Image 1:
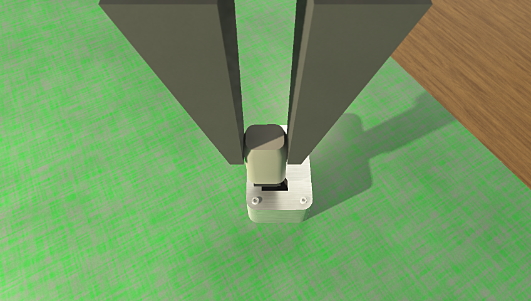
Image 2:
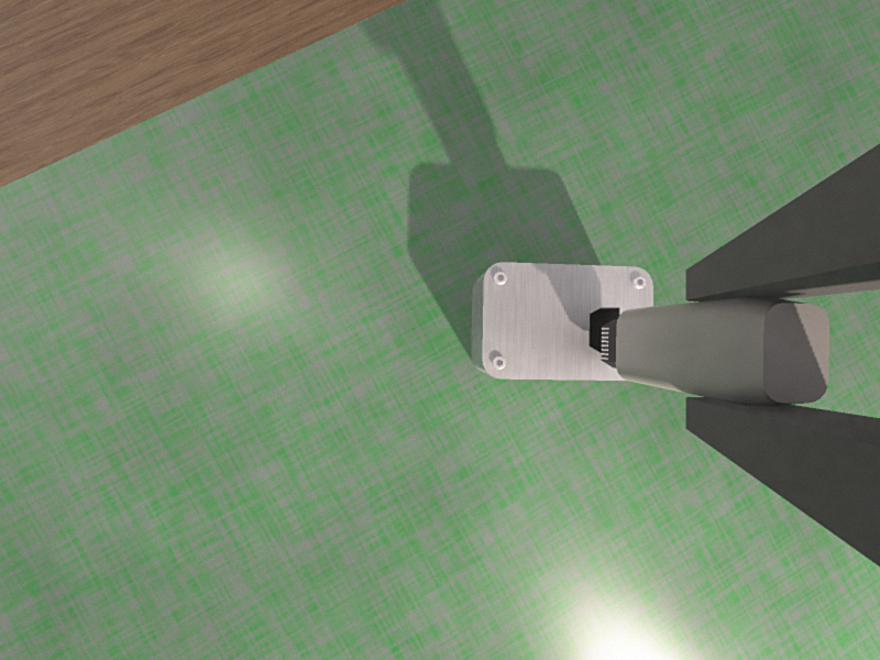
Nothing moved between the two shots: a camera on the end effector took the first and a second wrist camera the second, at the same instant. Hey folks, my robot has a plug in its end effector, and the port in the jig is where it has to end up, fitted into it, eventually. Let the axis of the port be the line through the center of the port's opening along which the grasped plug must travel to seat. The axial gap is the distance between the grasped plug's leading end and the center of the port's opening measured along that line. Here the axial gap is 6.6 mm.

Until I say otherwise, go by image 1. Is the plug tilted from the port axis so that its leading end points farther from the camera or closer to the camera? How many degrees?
3 degrees farther
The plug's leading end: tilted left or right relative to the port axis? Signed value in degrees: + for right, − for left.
1
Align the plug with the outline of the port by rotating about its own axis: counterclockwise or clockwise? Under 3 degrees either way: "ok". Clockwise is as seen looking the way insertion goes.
ok
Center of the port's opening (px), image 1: x=274, y=182
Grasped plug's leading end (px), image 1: x=267, y=178
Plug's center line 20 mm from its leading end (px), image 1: x=266, y=164
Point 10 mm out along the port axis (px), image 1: x=274, y=175
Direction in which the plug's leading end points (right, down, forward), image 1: [0.03, 0.45, 0.89]
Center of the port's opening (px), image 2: x=604, y=330
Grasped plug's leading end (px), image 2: x=616, y=343
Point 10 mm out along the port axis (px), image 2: x=622, y=329
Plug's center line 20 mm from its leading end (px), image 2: x=664, y=346
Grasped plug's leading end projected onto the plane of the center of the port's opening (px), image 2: x=604, y=343
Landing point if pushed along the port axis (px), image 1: x=267, y=182
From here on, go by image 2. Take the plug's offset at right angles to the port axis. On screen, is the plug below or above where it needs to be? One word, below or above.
below
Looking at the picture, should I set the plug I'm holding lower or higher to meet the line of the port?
higher
